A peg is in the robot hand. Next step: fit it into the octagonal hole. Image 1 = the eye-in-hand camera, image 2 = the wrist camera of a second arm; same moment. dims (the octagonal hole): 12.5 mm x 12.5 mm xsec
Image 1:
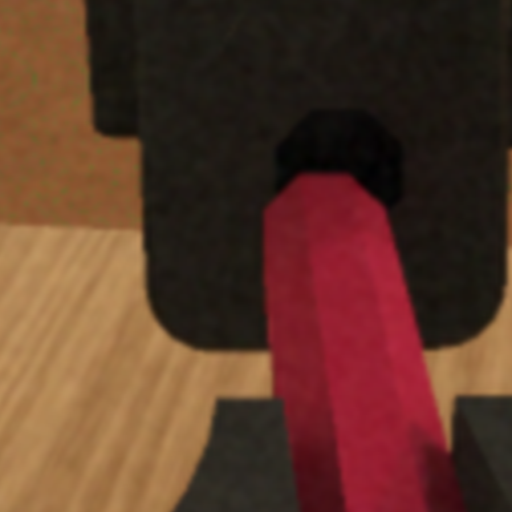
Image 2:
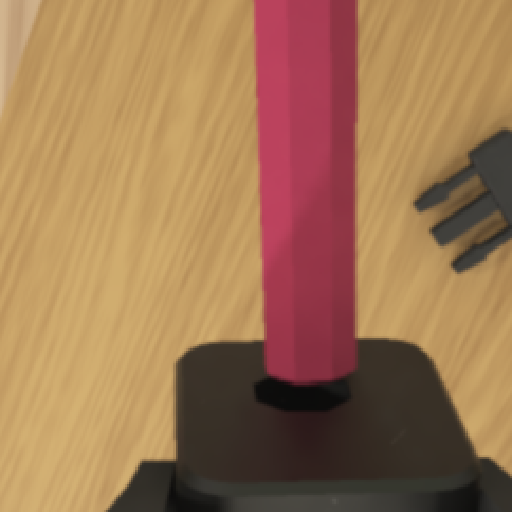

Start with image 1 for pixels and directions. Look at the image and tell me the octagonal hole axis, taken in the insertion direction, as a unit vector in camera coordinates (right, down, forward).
[0.01, -0.32, 0.95]

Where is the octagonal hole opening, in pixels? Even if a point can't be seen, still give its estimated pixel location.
(339, 172)

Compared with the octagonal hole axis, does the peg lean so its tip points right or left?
left

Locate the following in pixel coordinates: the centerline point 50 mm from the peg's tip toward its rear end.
(350, 396)

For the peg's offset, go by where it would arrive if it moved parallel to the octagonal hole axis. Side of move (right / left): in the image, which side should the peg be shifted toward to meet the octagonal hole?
Right

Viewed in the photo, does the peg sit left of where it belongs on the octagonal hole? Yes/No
Yes

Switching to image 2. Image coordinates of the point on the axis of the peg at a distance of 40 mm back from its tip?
(305, 56)

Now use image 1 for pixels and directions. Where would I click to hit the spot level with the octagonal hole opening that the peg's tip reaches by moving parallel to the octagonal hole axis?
(323, 231)

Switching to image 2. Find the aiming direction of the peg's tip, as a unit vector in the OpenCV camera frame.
[0.04, 0.89, 0.45]

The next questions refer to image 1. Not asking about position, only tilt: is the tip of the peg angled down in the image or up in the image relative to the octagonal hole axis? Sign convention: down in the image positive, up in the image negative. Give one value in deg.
-2

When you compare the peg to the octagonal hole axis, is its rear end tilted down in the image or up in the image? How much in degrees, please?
down, 2°

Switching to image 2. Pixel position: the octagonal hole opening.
(302, 391)

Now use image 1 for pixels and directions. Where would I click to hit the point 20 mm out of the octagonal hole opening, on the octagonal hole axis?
(341, 217)

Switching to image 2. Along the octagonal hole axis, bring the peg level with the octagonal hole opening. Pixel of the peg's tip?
(310, 372)

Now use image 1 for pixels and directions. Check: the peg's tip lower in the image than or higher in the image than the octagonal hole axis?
lower

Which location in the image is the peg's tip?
(323, 232)

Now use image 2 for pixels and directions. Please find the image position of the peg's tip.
(310, 369)

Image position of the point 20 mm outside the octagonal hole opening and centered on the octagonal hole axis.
(305, 241)
